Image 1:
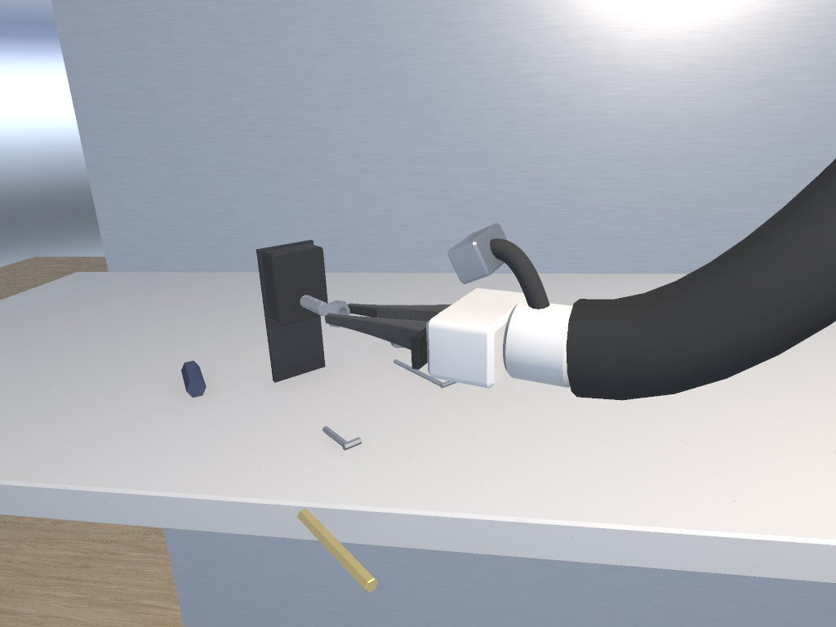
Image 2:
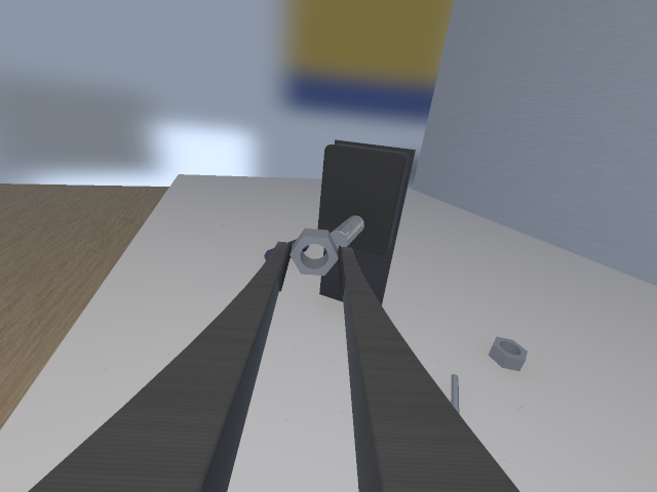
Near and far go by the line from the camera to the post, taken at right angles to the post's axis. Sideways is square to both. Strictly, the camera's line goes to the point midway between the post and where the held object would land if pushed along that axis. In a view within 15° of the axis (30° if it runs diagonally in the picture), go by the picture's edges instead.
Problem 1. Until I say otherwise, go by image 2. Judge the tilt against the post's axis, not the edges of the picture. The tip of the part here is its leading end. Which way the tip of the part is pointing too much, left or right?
It points too much to the left.
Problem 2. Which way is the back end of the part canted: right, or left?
It's canted right.
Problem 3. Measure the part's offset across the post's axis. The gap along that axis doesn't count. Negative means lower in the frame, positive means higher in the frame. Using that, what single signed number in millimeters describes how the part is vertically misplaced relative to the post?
+3.3 mm
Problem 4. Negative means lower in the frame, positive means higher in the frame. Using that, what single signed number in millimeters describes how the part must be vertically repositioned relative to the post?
-3.3 mm
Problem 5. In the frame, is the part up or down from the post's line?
It's up from the line in the frame.
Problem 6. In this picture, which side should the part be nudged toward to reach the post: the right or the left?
It should be nudged toward the right.
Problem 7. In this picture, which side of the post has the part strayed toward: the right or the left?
It has strayed toward the left.
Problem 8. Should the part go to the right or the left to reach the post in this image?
The right
